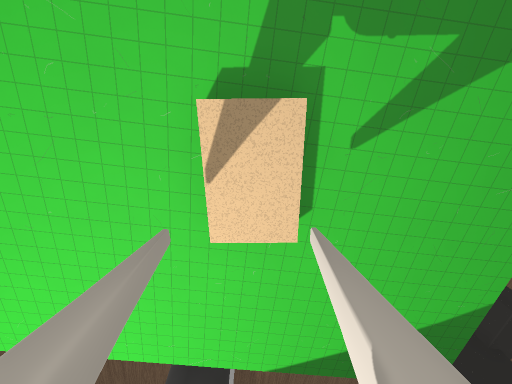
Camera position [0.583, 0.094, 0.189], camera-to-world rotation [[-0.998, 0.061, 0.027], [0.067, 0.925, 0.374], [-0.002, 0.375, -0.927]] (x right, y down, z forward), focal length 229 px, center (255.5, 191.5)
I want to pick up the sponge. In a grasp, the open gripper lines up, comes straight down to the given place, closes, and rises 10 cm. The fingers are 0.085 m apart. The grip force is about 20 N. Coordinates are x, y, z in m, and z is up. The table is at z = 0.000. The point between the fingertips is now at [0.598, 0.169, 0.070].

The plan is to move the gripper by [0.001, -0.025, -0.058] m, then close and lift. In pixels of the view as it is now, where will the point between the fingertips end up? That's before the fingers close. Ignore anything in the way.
[240, 167]

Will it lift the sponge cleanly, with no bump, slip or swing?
No
